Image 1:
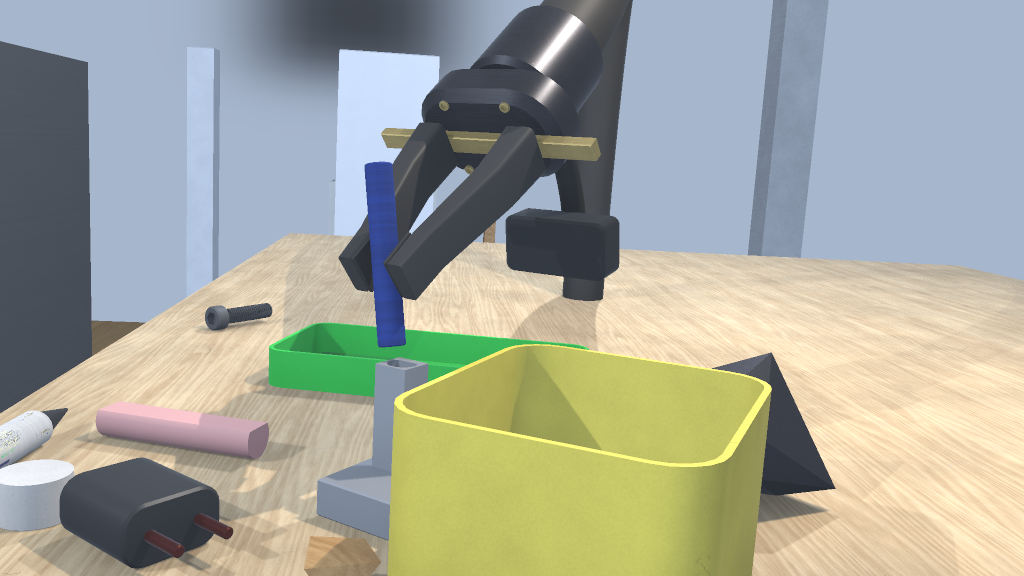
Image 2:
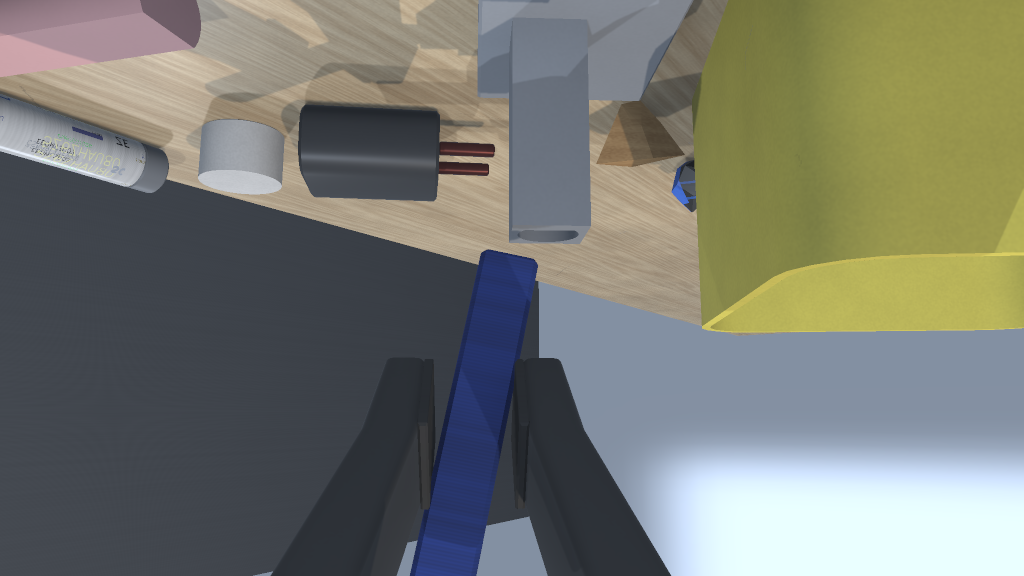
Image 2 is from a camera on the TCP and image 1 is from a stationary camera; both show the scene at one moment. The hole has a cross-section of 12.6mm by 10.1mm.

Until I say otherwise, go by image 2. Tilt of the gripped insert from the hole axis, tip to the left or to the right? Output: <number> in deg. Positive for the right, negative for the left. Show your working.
Tip at [509, 257]
50 mm back along its center line: [456, 513]
If it were straight, that would be at [509, 516]
The difference has a component of 52.4 px to the left
At about 5.36 px/mm, that's 52.4 / 5.36 = 9.8 mm
Its rear end leans asin(9.8 / 50) = 11° that way, so its tip points to the right
So: 11
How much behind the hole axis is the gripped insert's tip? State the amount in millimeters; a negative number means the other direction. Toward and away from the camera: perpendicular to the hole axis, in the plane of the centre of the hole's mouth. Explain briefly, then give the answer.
Image 2: tip at [509, 257], hole at [548, 234]
Image 1: tip at [392, 346], hole at [402, 363]
Let g be the gap along the axis, d the offset away from image 2's camera, and s the offset to the right in image 2
s ≈ -7.8 mm
In image 2 it looks 4.5 mm out along the axis: 0.97 g + 0.24 d + 0.01 s = 4.5
In image 1 it looks -4.5 mm across the axis (right is positive): -0.56 d + 0.83 s = -4.5
Solving: g = 5.6 mm, d = -3.5 mm
So: -3.5
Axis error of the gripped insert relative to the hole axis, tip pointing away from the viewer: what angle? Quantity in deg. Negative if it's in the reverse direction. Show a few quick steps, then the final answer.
If it were straight, the gripped insert would be seen about 78° from end-on
It's seen about 74° from end-on
Its rear end leans 78 - 74 = 4° toward the viewer, so its tip points away from the viewer
So: 4
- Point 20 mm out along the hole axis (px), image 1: [404, 315]
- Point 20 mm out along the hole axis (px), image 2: [549, 331]
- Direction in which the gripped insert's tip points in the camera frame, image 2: [0.20, -0.95, 0.24]
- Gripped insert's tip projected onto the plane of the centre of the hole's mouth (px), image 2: [509, 231]
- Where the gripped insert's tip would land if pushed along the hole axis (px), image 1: [391, 358]
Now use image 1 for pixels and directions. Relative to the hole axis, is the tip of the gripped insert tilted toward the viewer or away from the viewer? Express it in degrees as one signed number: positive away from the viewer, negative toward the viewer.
-10
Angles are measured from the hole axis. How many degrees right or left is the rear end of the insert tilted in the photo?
7° left.
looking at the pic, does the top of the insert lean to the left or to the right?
left
